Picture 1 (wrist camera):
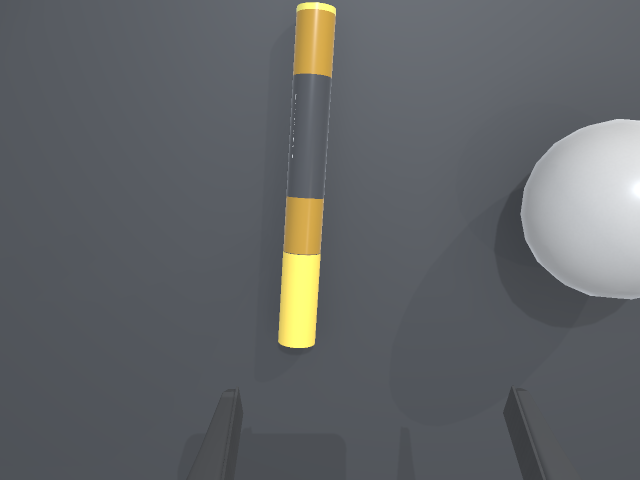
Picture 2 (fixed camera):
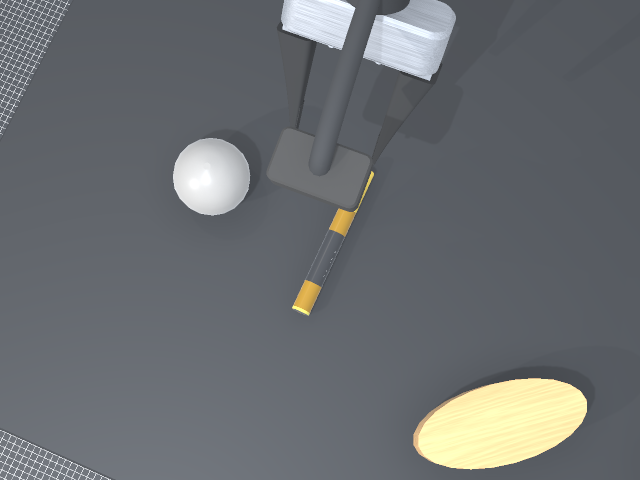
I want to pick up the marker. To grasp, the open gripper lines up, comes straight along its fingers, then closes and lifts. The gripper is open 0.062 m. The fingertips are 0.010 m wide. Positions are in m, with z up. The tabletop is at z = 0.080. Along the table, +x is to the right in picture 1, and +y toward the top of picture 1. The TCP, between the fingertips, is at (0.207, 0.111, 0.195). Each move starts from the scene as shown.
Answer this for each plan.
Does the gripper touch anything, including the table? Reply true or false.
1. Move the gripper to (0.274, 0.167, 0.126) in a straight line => true
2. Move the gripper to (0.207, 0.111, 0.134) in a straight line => false
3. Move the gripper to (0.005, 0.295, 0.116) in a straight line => true
